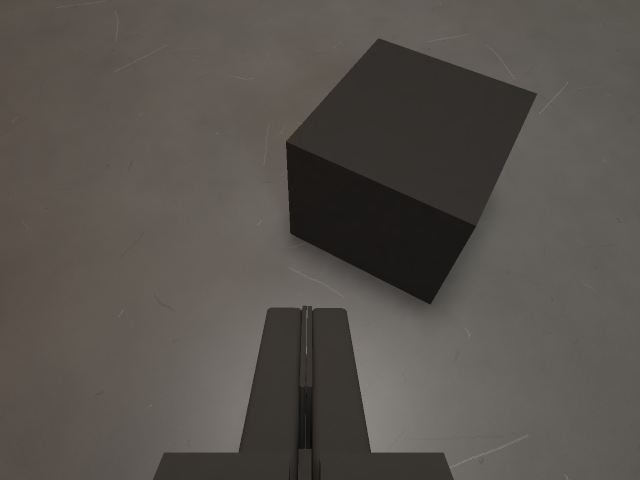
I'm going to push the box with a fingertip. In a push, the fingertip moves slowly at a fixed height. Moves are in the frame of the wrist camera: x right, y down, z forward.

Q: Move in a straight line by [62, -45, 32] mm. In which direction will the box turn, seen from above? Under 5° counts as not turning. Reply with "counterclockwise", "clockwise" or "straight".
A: counterclockwise

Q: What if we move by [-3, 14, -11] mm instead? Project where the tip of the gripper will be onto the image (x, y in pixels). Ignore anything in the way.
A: [296, 384]

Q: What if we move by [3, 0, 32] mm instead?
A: [317, 314]

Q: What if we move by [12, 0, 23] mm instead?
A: [340, 317]

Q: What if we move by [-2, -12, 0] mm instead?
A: [299, 295]
